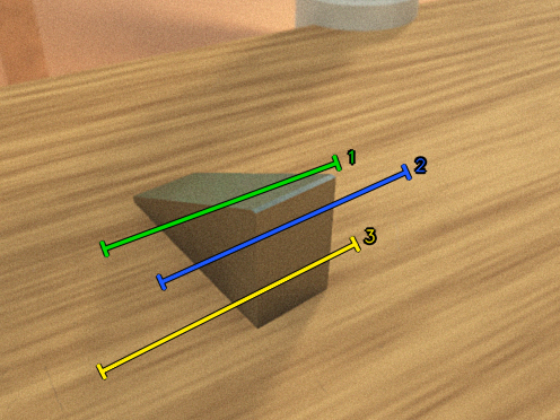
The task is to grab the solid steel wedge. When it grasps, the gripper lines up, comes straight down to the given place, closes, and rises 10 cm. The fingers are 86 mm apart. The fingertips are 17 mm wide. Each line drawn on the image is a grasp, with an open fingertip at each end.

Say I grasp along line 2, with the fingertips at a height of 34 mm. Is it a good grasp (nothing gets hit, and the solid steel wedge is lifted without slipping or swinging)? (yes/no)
yes
